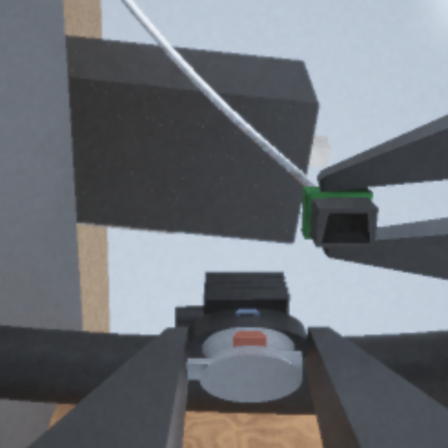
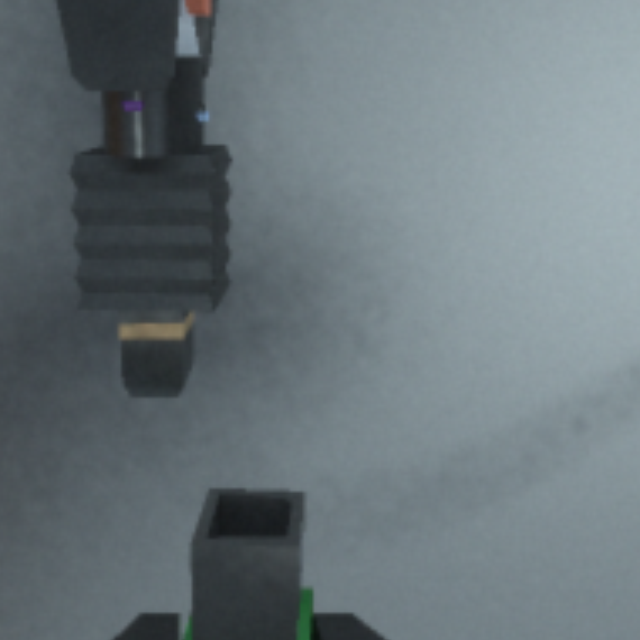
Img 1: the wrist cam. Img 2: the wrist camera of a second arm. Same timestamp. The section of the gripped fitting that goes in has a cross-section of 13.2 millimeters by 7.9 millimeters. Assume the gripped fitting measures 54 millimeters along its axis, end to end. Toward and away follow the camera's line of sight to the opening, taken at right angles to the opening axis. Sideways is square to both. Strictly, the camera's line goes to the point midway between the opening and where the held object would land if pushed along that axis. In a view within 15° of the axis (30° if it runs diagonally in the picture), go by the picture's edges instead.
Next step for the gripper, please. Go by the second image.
Shift the gripped fitting 11.3 mm right and 31.8 mm closer to the camera. Then guide it straight in.
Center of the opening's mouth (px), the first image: [347, 228]
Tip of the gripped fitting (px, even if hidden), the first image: [242, 285]
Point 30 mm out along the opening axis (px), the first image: [371, 261]
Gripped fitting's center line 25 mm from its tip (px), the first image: [245, 321]
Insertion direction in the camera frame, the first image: [0.00, -0.42, 0.91]
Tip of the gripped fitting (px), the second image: [160, 387]
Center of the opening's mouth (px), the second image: [251, 515]
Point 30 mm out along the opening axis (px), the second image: [256, 239]
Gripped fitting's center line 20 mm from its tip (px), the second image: [156, 235]
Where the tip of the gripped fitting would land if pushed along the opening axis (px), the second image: [161, 431]
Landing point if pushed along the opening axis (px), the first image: [242, 278]
